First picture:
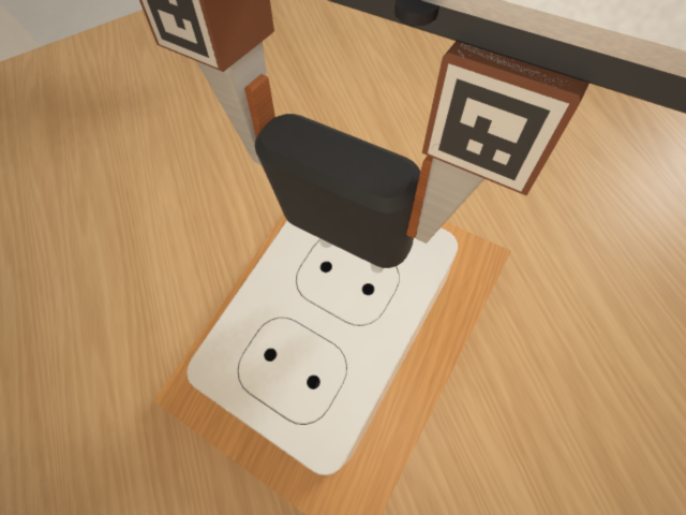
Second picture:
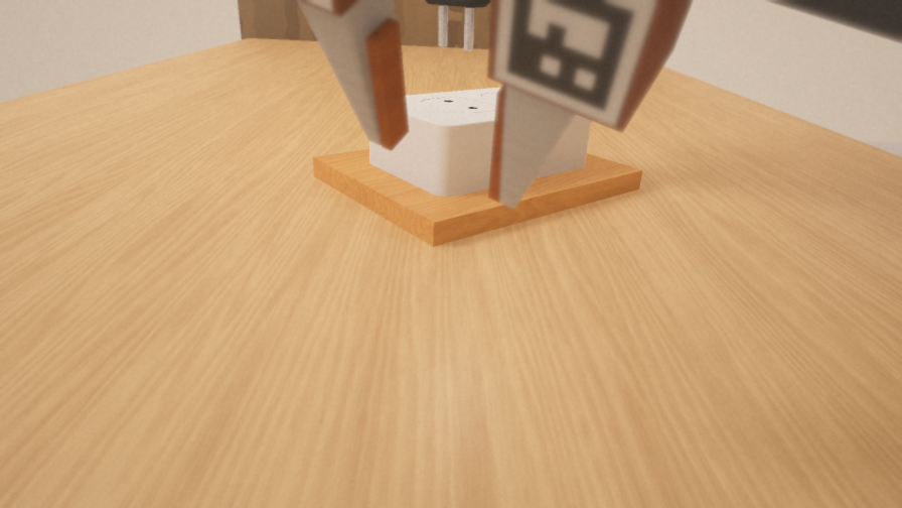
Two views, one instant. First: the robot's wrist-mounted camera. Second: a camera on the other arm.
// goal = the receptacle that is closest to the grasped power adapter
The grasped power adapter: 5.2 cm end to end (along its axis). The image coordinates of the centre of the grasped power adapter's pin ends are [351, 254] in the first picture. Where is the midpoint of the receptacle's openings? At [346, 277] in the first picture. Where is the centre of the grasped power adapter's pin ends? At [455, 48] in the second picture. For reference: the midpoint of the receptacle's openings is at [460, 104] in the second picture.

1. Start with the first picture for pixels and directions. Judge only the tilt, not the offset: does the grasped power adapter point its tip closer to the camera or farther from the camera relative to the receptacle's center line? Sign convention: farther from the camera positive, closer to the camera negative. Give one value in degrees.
-1
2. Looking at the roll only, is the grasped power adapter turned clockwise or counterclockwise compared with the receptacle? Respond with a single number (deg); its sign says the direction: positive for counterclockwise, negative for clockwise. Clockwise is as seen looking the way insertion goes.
+1
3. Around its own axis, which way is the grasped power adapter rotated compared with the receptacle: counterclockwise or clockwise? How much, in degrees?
Counterclockwise, 1°
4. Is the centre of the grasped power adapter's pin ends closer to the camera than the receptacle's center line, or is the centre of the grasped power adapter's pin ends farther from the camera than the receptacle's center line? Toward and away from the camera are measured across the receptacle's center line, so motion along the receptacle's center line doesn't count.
Closer
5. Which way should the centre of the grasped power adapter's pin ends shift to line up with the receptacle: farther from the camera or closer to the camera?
Farther
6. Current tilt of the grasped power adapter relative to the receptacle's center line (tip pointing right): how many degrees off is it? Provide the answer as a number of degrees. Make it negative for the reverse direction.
-2
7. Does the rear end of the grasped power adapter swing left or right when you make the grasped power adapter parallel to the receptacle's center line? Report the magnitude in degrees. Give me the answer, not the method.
Left, 2°
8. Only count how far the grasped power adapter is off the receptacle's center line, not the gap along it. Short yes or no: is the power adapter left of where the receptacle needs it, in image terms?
No
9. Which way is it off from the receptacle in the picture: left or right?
Right
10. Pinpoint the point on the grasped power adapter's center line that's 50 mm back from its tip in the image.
[334, 159]
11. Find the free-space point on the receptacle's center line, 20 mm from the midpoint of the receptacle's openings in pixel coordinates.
[340, 258]
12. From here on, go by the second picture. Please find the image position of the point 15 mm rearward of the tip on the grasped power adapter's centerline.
[455, 14]
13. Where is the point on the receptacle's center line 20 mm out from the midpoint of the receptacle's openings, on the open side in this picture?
[462, 61]
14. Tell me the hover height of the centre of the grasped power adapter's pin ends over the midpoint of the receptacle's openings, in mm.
25.5 mm
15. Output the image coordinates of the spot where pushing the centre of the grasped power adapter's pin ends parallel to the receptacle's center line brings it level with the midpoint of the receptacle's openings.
[452, 103]
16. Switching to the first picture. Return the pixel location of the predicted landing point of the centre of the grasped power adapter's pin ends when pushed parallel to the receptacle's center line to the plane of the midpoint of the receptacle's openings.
[357, 280]
